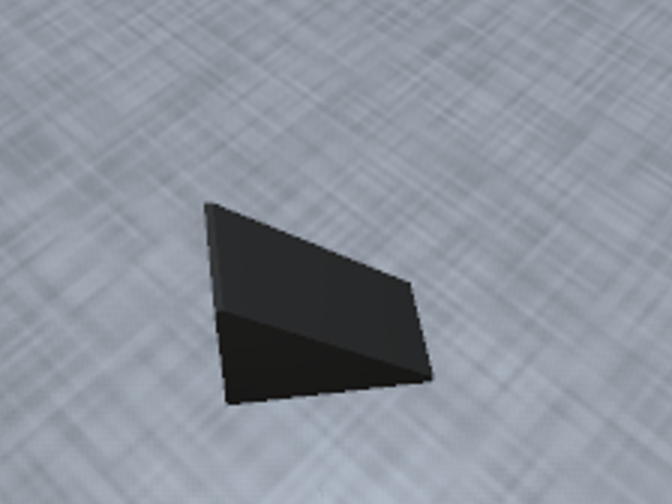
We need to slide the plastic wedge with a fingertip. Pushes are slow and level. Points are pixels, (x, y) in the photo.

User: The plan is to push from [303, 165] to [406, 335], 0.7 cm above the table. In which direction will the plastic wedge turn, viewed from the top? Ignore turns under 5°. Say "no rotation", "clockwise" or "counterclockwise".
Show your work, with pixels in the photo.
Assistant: In the photo, it goes mostly down.
The center of mass is at [292, 317]. Projected to the push's height, it's at [292, 336].
The push's line passes right of the center of mass.
Pushing down, right of the center of mass, turns it clockwise.
Answer: clockwise
